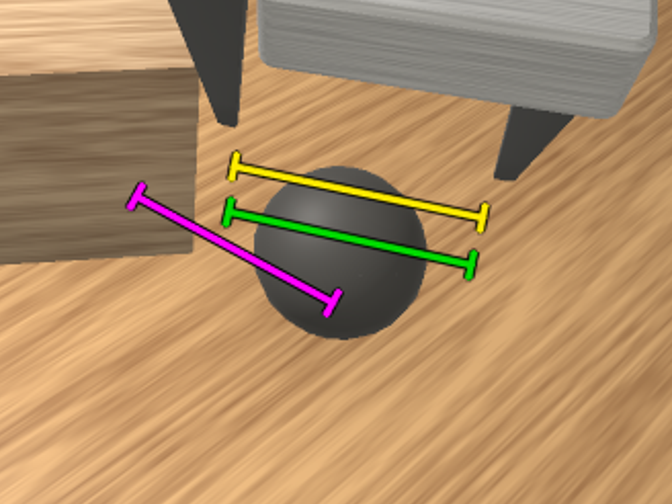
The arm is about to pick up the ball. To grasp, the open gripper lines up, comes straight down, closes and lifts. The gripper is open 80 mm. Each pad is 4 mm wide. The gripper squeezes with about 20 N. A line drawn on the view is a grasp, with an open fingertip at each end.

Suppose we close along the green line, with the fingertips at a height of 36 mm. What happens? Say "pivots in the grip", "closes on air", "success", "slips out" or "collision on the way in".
success
